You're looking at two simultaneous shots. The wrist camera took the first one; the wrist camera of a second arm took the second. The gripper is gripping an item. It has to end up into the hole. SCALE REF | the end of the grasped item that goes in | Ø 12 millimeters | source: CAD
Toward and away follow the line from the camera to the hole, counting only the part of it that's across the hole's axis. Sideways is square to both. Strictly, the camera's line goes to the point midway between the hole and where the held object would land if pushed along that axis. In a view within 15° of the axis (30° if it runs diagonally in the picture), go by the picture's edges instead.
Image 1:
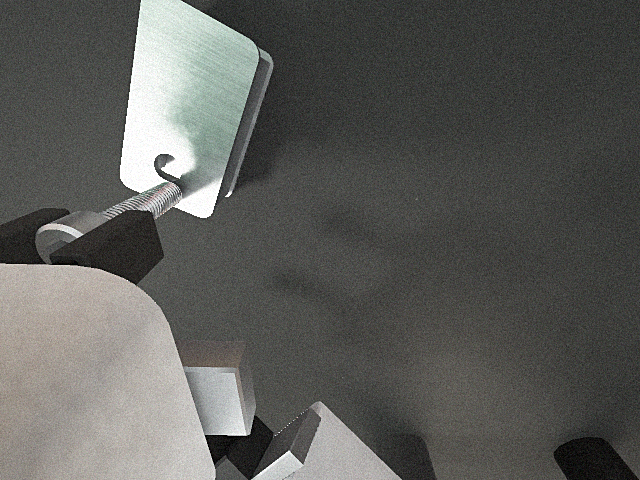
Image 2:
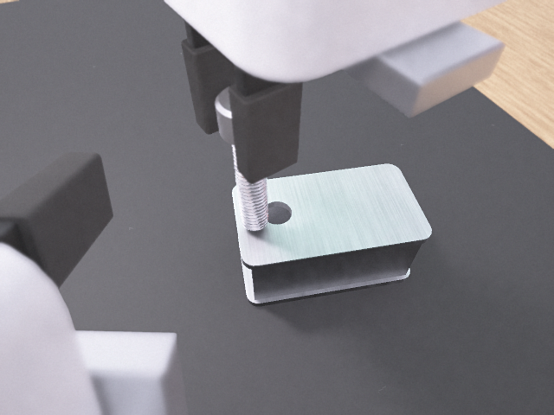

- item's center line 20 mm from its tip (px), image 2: (252, 188)
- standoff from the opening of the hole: 2.8 mm
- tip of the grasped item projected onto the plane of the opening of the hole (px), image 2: (255, 224)
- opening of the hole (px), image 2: (277, 212)

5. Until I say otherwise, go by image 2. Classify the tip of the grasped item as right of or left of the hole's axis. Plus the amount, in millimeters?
left, 9.8 mm

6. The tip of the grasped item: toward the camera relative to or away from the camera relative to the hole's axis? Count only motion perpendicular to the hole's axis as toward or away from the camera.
toward
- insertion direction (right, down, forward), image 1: [0.02, -0.48, 0.88]
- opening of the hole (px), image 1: (167, 167)
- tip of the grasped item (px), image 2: (254, 220)
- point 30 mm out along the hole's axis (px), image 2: (277, 164)
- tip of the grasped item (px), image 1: (170, 193)
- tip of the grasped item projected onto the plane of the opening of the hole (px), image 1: (173, 191)
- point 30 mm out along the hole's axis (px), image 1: (128, 184)
